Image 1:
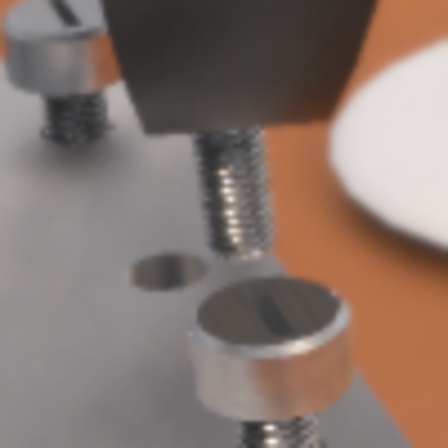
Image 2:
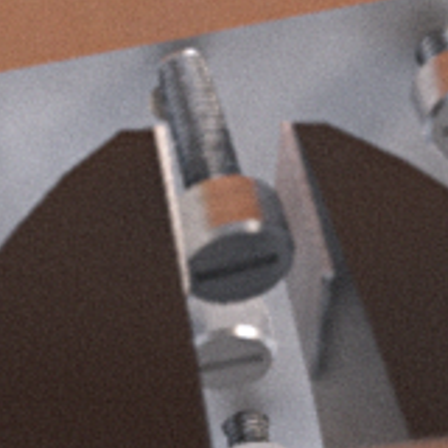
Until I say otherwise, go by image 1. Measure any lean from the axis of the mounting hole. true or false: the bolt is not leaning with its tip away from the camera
false
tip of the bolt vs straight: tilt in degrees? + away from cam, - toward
+4.6°
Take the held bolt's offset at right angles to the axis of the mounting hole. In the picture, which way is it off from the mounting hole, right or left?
right
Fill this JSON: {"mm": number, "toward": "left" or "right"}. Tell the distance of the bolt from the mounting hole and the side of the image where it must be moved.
{"mm": 6.3, "toward": "left"}
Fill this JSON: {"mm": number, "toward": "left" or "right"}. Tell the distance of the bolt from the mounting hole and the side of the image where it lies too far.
{"mm": 6.3, "toward": "right"}
